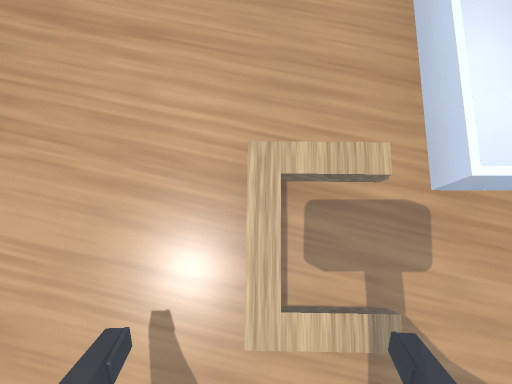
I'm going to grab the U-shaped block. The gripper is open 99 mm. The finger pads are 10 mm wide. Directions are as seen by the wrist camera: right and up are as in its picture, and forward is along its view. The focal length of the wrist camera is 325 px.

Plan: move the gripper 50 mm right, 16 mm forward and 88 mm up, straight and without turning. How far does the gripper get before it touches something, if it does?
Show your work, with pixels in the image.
Path of the gripper's tip: (259, 338) to (374, 118)
Height above the table: 30 mm to 30 mm
After 70 mm, a finger hits the tray at (472, 174).
Answer: About 70 mm

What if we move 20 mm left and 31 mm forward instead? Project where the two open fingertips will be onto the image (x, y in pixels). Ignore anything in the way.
(113, 307) and (319, 311)

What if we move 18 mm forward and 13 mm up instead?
(146, 288) and (372, 292)

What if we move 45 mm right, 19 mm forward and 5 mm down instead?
(249, 329) and (475, 333)
